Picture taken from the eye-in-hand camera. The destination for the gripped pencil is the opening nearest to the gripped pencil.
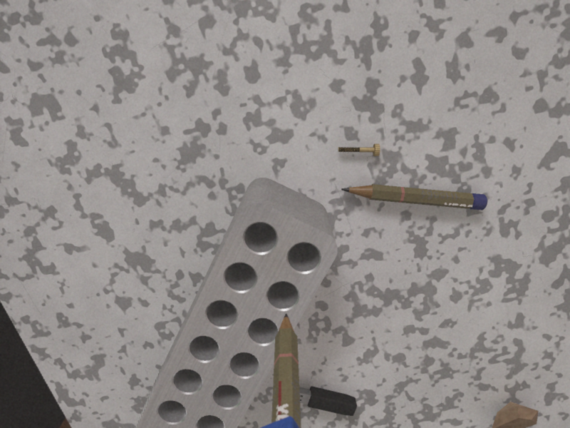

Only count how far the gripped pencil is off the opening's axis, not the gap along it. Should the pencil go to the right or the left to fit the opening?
It should go to the left.
